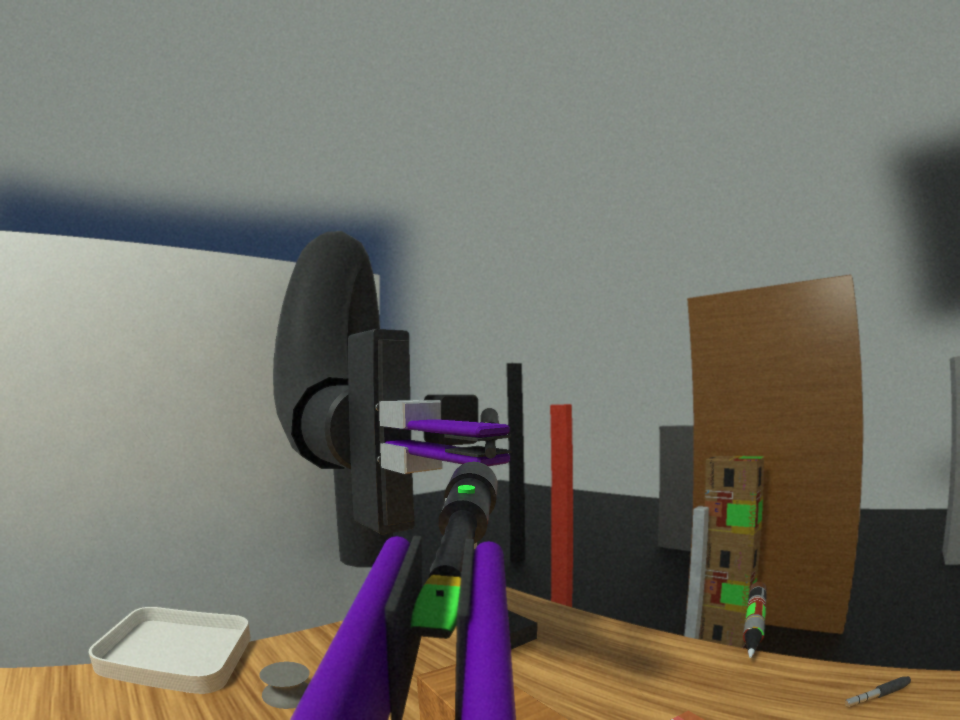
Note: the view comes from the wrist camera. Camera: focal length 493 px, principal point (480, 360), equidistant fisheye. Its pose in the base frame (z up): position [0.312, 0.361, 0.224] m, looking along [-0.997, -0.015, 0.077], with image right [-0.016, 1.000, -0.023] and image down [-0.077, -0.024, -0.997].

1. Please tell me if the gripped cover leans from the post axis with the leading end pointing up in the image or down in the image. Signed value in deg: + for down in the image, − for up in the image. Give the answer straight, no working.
0

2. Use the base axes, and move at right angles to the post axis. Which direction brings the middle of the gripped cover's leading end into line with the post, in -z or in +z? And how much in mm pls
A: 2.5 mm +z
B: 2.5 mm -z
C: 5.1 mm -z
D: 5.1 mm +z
B

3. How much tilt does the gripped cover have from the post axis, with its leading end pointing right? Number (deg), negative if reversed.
3

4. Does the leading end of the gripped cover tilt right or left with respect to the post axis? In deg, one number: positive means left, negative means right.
-3

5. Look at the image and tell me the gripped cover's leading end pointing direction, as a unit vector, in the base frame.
[-1.00, 0.05, 0.09]

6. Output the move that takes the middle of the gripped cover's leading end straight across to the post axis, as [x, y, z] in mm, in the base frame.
[-0.2, 5.9, -2.5]

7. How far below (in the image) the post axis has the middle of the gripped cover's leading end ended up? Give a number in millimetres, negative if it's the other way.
-2.4

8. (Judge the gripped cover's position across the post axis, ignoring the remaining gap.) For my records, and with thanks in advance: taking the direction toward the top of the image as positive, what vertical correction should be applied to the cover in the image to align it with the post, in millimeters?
-2.4 mm
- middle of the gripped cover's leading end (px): (474, 484)
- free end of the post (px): (490, 452)
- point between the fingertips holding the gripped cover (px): (442, 589)
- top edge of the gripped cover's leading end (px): (474, 461)
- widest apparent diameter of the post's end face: 11 px
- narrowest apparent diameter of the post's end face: 11 px
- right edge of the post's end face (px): (496, 452)
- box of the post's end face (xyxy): [485, 447, 496, 458]
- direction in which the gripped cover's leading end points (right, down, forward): [0.06, -0.01, 1.00]
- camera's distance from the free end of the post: 22.8 cm
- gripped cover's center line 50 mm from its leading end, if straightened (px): (468, 539)
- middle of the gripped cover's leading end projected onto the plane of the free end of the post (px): (477, 447)
